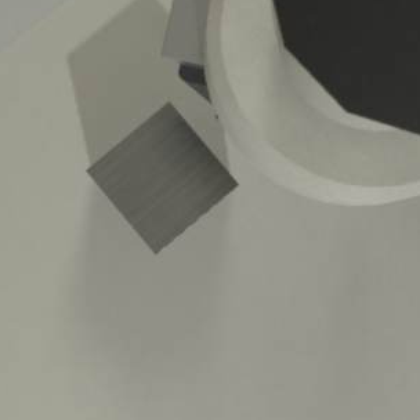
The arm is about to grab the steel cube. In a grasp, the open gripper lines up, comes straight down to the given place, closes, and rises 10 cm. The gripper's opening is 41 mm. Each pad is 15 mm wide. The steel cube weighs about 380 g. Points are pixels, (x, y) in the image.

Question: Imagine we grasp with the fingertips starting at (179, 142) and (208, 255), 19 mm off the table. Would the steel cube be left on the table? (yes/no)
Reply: yes
